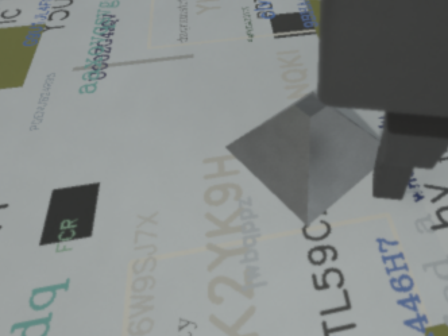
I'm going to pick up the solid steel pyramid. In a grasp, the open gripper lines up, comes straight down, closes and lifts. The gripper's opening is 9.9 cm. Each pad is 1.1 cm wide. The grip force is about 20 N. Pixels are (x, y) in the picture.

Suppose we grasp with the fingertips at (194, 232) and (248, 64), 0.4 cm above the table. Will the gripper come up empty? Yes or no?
Yes
